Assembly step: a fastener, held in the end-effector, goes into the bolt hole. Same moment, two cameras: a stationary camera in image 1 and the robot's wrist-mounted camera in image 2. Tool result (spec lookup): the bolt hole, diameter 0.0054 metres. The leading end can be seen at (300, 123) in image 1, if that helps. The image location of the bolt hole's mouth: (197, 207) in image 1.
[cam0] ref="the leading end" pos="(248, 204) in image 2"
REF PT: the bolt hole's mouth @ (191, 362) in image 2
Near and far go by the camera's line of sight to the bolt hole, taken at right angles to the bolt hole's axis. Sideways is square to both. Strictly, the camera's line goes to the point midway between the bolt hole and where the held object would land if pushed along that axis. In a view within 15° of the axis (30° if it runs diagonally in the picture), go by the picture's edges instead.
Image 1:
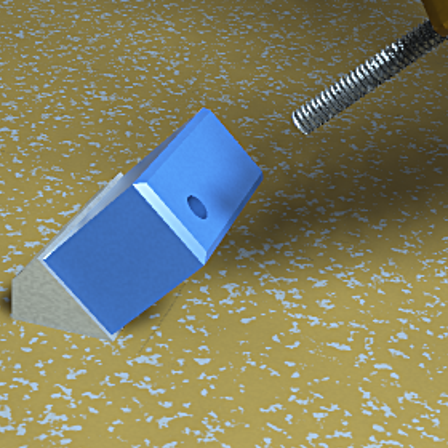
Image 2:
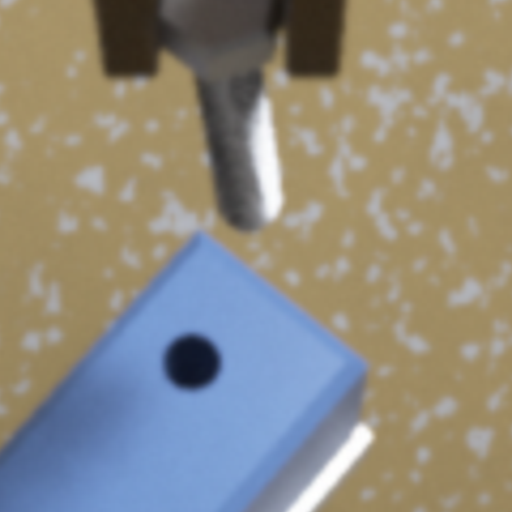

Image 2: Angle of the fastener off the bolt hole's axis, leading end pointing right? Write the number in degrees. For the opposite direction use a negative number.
3

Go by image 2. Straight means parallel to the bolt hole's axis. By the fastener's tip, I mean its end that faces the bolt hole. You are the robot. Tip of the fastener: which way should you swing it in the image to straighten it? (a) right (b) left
b

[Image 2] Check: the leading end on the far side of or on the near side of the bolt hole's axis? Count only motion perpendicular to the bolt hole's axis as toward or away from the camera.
far side

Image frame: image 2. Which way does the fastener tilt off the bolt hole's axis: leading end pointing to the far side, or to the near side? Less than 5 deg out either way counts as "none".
none
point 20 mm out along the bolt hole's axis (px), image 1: (273, 147)
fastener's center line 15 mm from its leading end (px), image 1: (369, 75)
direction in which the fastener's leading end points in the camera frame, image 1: [-0.73, 0.43, 0.53]
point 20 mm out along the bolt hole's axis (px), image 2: (186, 294)
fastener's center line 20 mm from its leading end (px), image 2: (232, 97)
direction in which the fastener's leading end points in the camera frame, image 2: [0.07, 0.34, 0.94]
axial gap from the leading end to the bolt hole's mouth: 29 mm
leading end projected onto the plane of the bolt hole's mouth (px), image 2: (248, 315)
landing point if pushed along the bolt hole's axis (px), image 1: (183, 216)

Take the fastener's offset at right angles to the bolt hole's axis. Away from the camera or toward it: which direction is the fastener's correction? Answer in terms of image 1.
Away from the camera.
